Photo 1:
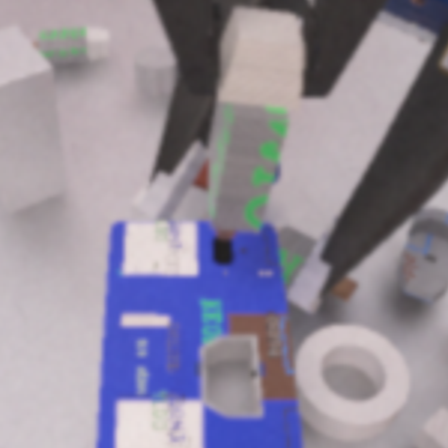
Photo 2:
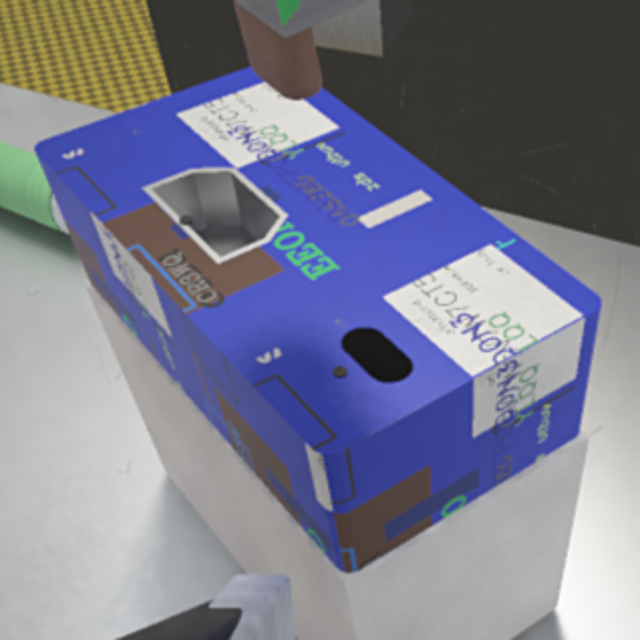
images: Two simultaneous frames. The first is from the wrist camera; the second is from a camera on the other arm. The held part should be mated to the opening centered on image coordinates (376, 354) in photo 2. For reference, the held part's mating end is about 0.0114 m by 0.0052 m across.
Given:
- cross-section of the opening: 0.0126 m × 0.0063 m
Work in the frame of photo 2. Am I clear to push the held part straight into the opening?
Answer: No. Tilt the held part's rear end 4° right and 2° away from the camera, pivoting on its lower end. Shift the held part 6.6 mm right and 16.5 mm towards the camera. Then guide it straight in.
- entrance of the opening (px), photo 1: [222, 250]
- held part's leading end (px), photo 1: [224, 223]
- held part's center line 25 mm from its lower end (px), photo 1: [242, 142]
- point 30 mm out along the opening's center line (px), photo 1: [230, 170]
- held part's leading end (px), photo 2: [287, 77]
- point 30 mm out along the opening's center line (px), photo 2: [354, 134]
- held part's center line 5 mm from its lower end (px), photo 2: [276, 32]
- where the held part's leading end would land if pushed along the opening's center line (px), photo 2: [319, 282]
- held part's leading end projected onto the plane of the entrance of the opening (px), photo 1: [217, 297]
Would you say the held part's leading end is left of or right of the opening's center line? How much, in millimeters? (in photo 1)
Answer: left, 0.1 mm
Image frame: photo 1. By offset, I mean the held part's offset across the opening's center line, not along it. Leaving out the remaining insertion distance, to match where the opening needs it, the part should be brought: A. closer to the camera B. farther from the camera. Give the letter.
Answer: B
